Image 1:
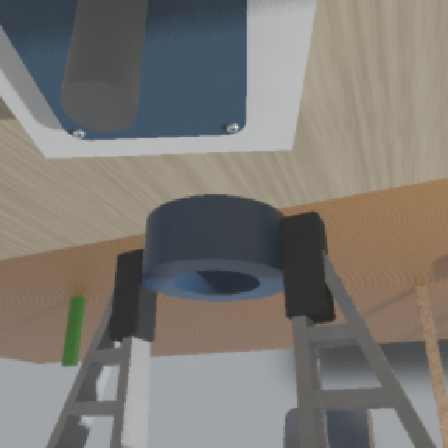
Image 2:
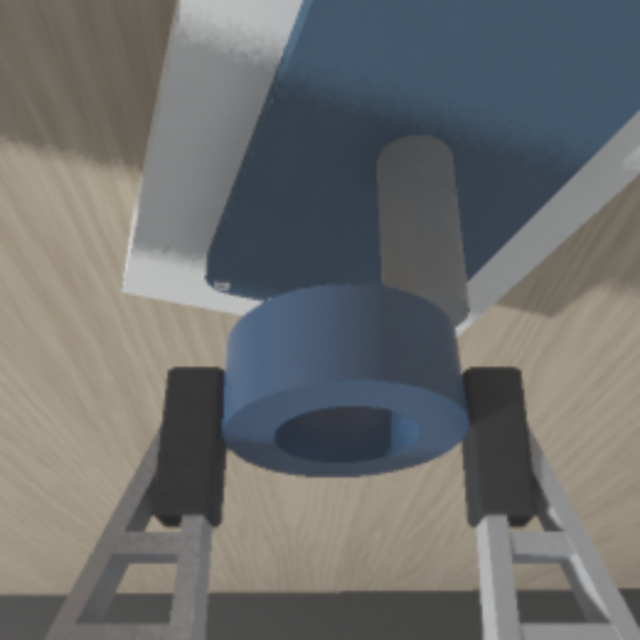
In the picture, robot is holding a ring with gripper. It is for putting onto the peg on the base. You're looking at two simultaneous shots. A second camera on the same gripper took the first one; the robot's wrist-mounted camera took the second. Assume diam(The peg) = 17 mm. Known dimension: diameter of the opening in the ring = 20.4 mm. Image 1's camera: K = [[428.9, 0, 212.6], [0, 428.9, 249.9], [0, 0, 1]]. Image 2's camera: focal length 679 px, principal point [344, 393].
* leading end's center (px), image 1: [217, 227]
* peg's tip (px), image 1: [99, 108]
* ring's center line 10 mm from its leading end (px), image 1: [216, 266]
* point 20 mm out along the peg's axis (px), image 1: [88, 184]
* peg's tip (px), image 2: [426, 314]
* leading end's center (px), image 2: [342, 349]
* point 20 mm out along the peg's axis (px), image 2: [434, 406]
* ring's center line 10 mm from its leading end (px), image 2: [345, 409]
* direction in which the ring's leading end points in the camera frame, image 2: [-0.05, -0.89, 0.44]
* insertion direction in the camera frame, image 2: [-0.02, -0.91, 0.42]
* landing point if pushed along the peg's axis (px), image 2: [339, 230]
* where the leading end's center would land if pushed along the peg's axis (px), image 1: [217, 151]
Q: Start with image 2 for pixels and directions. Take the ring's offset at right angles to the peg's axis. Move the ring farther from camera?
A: Yes
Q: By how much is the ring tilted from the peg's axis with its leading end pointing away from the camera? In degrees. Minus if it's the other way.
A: 1
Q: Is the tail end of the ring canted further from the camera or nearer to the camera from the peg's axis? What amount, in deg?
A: nearer, 1 deg
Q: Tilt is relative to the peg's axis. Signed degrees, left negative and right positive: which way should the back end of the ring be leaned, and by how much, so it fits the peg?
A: -2°
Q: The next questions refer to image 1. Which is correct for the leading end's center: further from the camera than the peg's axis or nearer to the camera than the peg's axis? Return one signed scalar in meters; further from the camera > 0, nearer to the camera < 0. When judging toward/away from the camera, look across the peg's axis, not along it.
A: 0.0118
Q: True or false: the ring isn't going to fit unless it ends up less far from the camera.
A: True
